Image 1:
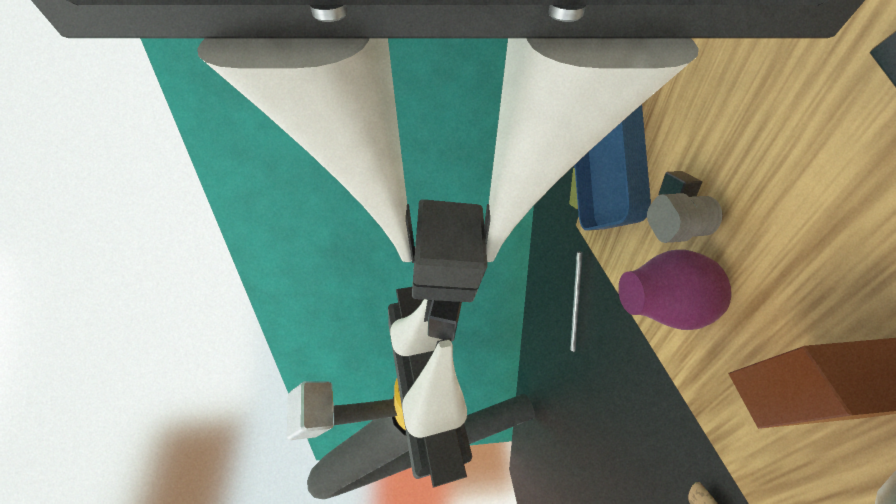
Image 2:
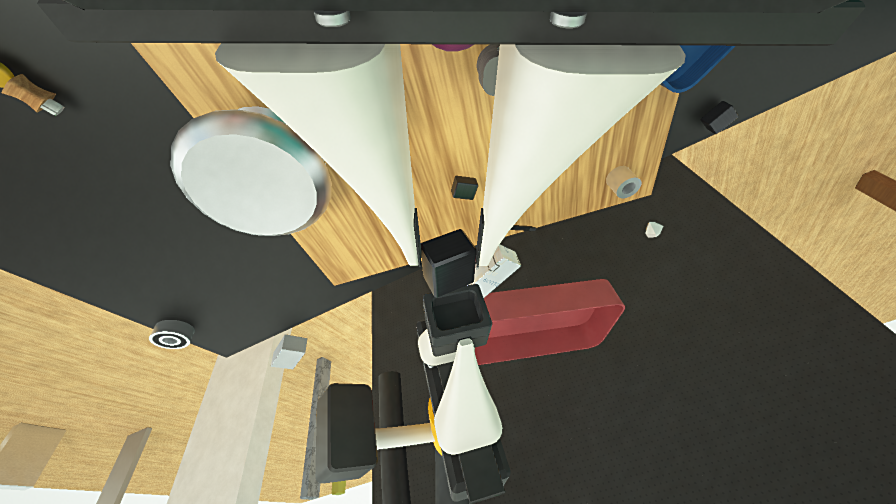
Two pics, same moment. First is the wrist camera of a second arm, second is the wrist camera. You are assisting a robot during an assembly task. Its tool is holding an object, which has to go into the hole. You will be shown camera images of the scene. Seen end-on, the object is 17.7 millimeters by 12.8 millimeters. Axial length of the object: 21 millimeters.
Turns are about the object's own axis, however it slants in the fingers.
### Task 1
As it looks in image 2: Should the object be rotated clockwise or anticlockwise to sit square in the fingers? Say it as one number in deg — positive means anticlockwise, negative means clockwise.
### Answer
-26

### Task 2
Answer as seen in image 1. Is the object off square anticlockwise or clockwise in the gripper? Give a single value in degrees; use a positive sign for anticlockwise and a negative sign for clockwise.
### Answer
-26

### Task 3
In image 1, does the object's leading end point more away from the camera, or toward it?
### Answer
toward

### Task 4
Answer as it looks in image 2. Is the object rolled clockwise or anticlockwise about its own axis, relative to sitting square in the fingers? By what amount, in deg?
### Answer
anticlockwise, 26 degrees

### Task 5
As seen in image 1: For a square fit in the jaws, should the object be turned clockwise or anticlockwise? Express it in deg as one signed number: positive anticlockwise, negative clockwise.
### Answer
26
